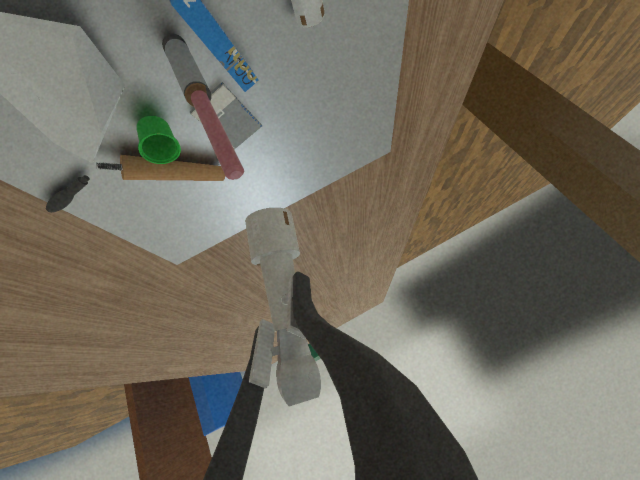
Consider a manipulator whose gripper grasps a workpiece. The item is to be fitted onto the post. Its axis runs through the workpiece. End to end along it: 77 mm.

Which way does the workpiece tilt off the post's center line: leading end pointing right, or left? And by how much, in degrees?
15° right
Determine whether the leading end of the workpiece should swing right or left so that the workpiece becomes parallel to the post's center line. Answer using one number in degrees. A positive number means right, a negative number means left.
-15
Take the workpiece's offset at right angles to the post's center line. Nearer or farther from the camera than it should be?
farther
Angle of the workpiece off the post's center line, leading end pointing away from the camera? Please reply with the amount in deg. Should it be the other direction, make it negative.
-8
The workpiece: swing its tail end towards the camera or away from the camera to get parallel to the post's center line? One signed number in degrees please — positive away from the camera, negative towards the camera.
-8
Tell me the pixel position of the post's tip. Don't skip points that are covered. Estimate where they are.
[236, 175]
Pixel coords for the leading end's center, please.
[268, 217]
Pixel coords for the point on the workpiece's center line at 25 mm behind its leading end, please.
[278, 269]
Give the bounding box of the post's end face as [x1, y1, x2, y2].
[230, 170, 241, 179]
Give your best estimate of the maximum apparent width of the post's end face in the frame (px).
12
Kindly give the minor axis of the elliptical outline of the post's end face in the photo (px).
8
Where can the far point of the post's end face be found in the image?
[237, 178]
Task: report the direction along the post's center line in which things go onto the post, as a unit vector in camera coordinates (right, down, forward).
[-0.45, -0.79, 0.41]
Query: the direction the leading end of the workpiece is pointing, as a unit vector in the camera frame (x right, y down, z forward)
[-0.22, -0.93, 0.30]
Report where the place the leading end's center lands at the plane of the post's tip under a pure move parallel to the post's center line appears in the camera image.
[246, 173]
